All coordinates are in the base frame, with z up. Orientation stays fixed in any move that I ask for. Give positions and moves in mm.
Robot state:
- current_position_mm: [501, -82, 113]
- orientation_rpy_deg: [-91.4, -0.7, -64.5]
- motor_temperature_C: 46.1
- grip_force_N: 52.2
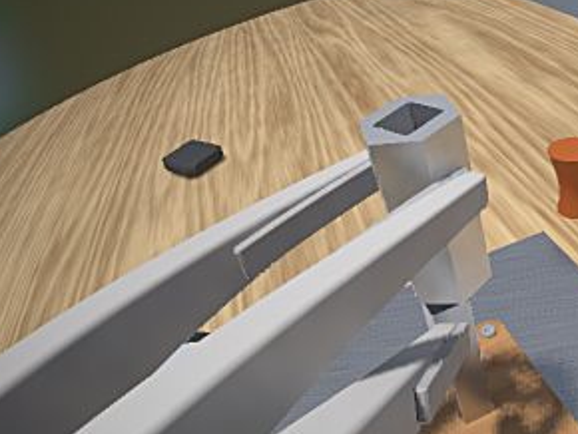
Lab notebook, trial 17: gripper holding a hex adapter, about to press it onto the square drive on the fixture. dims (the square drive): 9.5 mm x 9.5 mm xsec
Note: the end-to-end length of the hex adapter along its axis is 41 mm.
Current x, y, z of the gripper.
[501, -82, 113]
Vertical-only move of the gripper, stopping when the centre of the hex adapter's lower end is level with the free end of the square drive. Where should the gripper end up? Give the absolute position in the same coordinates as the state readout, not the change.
[501, -82, 108]
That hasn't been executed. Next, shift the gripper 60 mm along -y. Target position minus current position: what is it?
[0, -60, 0]
